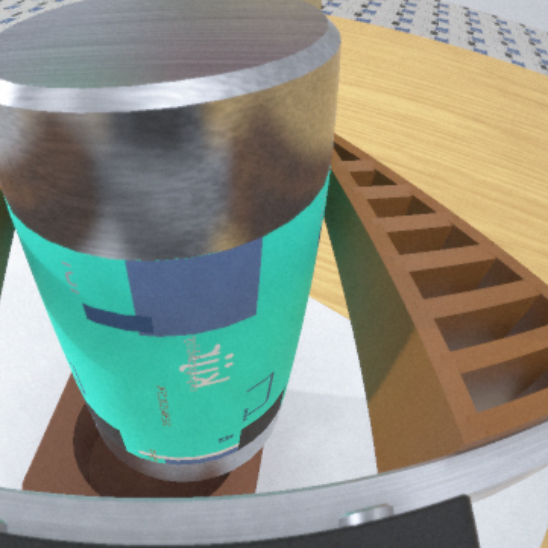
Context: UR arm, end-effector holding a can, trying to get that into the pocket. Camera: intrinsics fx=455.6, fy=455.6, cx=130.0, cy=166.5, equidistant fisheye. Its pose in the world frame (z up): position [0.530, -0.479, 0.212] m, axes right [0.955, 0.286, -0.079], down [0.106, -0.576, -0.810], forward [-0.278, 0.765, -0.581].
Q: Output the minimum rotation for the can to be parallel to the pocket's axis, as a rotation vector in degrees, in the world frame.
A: [2, 4, 0]
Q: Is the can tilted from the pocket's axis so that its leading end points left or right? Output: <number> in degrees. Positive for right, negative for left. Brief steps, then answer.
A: Leading end at (186, 397)
50 mm back along its center line: (179, 302)
If it were straight, that would be at (190, 310)
The difference has a component of 10.5 px left
At about 4.08 px/mm, that's 10.5 / 4.08 = 2.6 mm
Its top leans asin(2.6 / 50) = 3° that way, so its leading end points right
Final answer: 3
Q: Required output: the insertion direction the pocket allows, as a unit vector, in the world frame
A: [0.00, 0.00, -1.00]
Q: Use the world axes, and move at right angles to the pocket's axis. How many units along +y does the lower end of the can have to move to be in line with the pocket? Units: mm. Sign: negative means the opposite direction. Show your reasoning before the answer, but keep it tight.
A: Move right ≈ -11.0 mm, along [0.97, 0.26, 0.00]
Move to the far side ≈ -3.4 mm, along [-0.26, 0.97, 0.00]
y: -11.0 × 0.26 + -3.4 × 0.97 = -6.2 mm
Final answer: -6.2
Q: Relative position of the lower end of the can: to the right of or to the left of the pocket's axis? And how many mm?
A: right, 11.0 mm
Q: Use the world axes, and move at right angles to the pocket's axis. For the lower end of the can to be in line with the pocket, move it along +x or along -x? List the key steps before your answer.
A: Move right ≈ -11.0 mm, along [0.97, 0.26, 0.00]
Move to the far side ≈ -3.4 mm, along [-0.26, 0.97, 0.00]
x: -11.0 × 0.97 + -3.4 × -0.26 = -9.8 mm
Final answer: -x
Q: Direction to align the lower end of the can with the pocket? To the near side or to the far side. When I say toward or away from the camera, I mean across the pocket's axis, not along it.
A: near side
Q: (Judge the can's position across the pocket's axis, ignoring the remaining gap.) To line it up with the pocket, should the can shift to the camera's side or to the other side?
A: the camera's side
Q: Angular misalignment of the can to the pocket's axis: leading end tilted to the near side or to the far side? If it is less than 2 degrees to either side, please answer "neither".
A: near side
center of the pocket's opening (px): (156, 435)
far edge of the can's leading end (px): (183, 330)
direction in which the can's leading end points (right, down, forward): [0.13, 0.84, 0.53]
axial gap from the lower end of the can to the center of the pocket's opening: 27.1 mm
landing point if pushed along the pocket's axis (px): (185, 426)
